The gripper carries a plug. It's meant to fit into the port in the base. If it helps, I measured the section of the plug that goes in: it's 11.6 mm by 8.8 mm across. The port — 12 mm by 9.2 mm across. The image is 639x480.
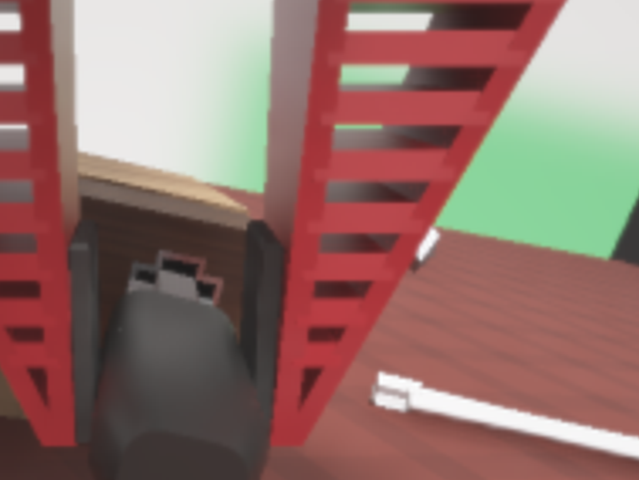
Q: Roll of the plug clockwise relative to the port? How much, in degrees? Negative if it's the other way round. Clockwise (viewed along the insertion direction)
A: +2
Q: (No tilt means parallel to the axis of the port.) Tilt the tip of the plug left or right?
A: Left
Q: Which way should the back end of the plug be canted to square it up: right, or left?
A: It should be canted right.
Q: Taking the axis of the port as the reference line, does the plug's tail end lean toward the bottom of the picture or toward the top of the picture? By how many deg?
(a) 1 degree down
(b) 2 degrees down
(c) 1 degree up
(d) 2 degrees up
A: d
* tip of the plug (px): [165, 312]
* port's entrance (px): [171, 300]
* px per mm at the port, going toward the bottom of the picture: 7.0
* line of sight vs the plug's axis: 14 degrees
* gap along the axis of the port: 3.8 mm
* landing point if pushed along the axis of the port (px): [159, 305]
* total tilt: 12 degrees
